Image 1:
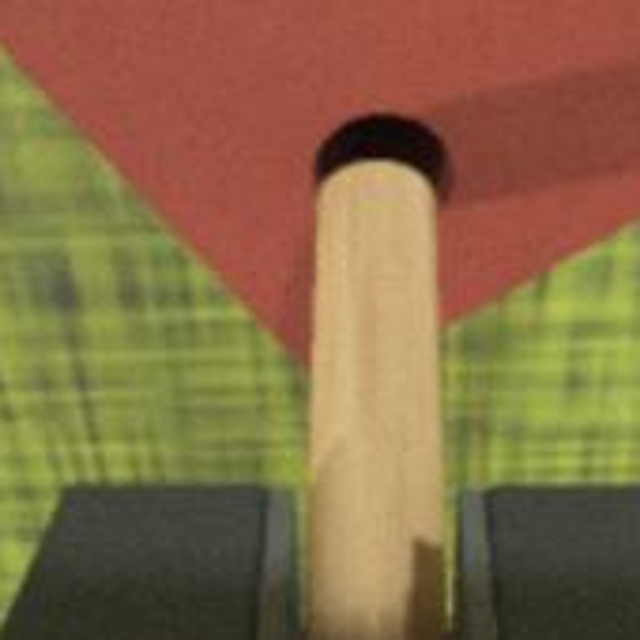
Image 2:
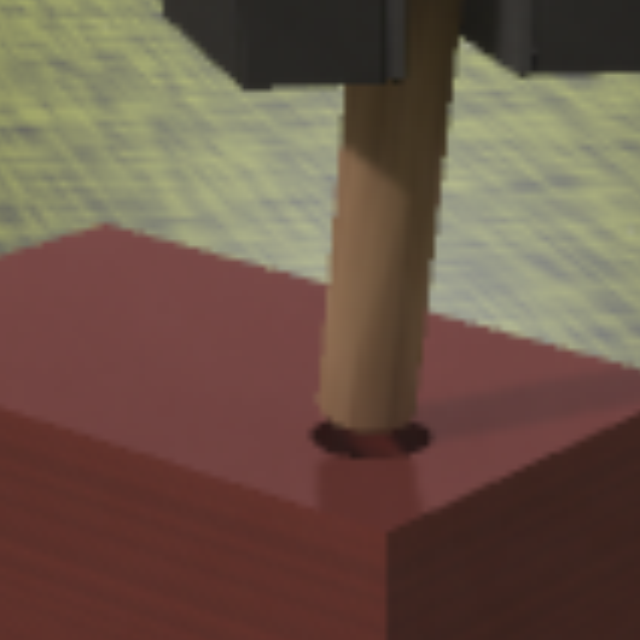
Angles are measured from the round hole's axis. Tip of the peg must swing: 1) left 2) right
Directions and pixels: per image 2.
2
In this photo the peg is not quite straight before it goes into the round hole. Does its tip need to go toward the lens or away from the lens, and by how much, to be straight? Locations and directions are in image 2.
Toward the lens, 14.8°
